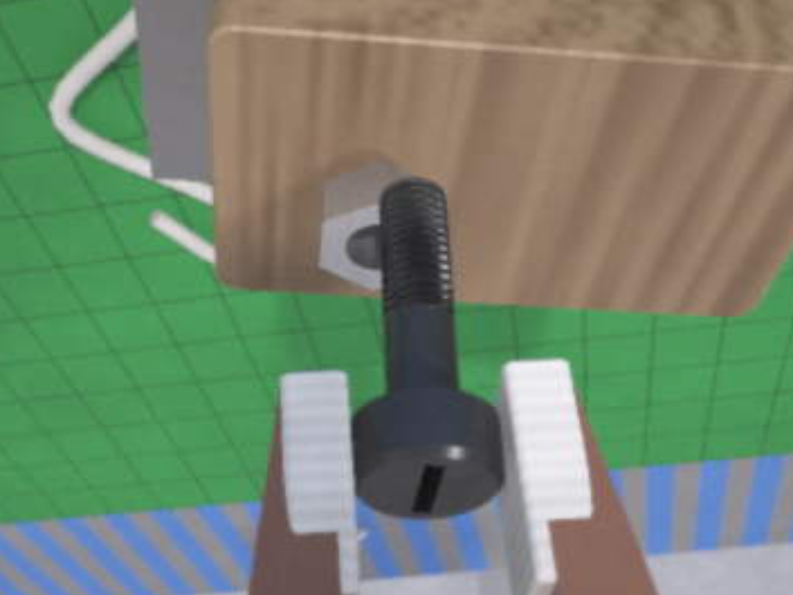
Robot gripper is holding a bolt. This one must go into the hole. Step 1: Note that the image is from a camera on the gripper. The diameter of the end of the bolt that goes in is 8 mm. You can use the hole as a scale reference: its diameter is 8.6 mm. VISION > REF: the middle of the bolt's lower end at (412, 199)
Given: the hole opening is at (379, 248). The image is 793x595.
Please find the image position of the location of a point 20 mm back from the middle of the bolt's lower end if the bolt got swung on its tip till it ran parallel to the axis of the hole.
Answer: (417, 337)

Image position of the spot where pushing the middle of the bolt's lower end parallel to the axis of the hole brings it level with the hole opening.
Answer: (412, 188)

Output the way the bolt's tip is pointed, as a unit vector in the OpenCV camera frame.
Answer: [-0.01, -0.85, 0.52]

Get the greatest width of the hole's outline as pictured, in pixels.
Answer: 68

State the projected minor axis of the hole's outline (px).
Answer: 46

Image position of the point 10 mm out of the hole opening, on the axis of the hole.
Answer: (380, 311)

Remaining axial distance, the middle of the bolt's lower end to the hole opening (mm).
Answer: 2 mm

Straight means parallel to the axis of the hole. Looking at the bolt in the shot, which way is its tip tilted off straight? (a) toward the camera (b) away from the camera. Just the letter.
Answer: a

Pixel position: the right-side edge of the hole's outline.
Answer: (413, 247)

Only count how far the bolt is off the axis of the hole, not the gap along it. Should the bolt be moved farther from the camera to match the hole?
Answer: Yes

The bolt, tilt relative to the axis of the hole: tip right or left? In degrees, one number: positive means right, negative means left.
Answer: -1
